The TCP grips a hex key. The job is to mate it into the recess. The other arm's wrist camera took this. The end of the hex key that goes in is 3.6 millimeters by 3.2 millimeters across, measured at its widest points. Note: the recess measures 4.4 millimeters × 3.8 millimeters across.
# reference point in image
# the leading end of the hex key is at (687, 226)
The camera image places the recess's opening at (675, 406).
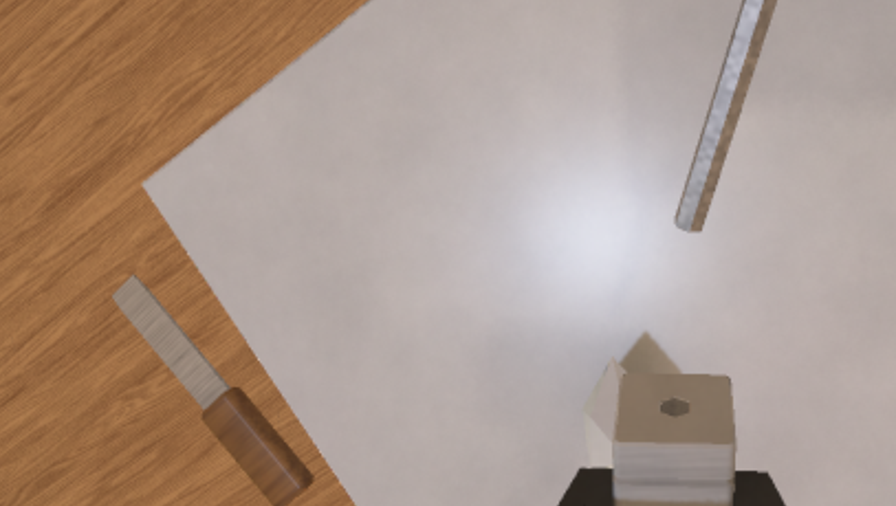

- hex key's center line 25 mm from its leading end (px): (753, 18)
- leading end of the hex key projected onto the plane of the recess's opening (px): (682, 434)
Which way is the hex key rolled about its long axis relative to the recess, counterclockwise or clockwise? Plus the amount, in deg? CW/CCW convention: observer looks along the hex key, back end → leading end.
Unclear from this view: somewhere between 23.0° clockwise and 10.0° counterclockwise. A closer look or another angle would help.
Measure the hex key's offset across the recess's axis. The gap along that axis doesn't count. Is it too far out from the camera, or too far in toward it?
Too far in toward the camera, 6 mm.
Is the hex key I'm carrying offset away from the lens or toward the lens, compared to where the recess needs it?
It's offset toward the lens.
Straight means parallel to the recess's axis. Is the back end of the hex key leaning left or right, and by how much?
Right, 14.8°
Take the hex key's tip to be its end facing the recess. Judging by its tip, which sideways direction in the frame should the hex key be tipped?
Right
